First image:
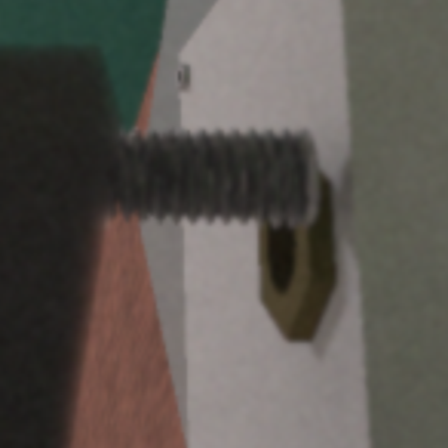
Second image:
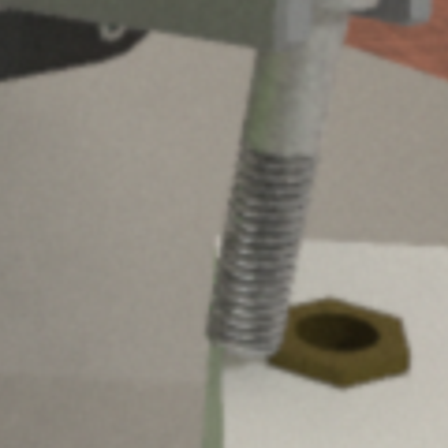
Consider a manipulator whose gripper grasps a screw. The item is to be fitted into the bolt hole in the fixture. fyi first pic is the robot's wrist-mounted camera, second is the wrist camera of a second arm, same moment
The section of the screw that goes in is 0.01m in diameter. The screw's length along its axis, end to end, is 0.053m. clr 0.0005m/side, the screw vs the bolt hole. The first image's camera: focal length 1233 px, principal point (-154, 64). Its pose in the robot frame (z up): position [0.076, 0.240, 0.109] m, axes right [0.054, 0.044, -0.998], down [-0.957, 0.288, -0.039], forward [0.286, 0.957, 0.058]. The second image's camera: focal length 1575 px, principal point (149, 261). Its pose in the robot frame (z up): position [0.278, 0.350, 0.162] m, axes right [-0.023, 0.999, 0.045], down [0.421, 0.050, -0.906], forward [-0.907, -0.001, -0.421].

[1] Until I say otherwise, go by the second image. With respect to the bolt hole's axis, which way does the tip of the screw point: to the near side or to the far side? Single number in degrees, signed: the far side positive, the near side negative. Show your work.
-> Tip at (242, 339)
30 mm back along its center line: (286, 115)
If it were straight, that would be at (260, 113)
The difference has a component of 1.5 px to the far side
At about 2.84 px/mm, that's 1.5 / 2.84 = 0.5 mm
Its tail end leans asin(0.5 / 30) = 1° that way, so its tip points to the near side
Answer: -1

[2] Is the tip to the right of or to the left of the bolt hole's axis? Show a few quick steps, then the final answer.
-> Tip at (242, 339), bolt hole at (337, 332)
Gap along the axis ≈ 0.6 mm
Pushed straight in, it lands at (241, 343)
Its miss has a component of 93.6 px left
Scale that way ≈ 7.93 px/mm
Offset = 93.6 / 7.93 = 11.8 mm
Answer: left

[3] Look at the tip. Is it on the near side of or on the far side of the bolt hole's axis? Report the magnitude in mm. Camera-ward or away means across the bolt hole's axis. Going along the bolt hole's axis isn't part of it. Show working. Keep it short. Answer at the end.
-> The second image: tip at (242, 339), bolt hole at (337, 332)
The first image: tip at (309, 177), bolt hole at (280, 243)
Let g be the gap along the axis, d the offset away from the second image's camera, and s the offset to the right in the second image
s ≈ -11.8 mm
In the second image it looks -2.2 mm out along the axis: 0.89 g + 0.45 d + 0.01 s = -2.2
In the first image it looks -6.5 mm across the axis (down is positive): 1.0 d + 0.06 s = -6.5
Solving: g = 0.6 mm, d = -5.8 mm
Answer: 5.8 mm to the near side

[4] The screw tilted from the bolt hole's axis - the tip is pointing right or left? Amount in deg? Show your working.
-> Tip at (242, 339)
30 mm back along its center line: (286, 115)
If it were straight, that would be at (260, 113)
The difference has a component of 26.1 px right
At about 8.54 px/mm, that's 26.1 / 8.54 = 3.1 mm
Its tail end leans asin(3.1 / 30) = 6° that way, so its tip points left
Answer: 6° left

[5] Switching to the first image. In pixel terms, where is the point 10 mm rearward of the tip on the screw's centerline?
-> (204, 175)

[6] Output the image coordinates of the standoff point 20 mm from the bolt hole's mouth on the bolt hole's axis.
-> (92, 234)

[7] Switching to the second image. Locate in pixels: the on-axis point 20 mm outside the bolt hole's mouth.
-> (352, 187)

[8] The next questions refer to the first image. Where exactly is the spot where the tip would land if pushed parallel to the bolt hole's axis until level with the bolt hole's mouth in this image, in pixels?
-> (315, 177)
